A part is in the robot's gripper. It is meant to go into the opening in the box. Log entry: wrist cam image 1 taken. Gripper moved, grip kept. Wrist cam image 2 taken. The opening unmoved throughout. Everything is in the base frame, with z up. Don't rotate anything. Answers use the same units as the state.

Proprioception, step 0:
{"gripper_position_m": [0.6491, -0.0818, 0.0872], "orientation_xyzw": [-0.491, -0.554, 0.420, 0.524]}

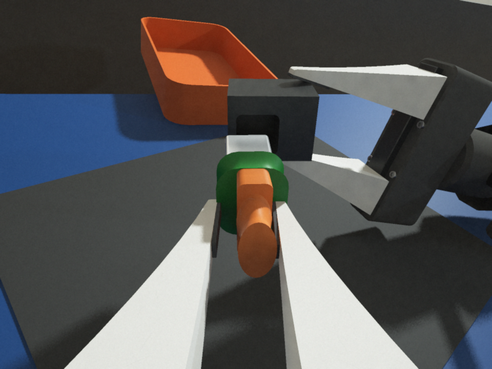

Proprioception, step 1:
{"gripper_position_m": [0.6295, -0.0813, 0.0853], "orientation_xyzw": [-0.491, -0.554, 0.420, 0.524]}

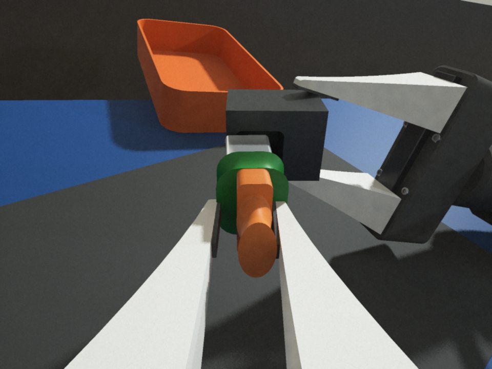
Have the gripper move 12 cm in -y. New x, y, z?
[0.6295, -0.2013, 0.0853]
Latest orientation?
[-0.491, -0.554, 0.420, 0.524]
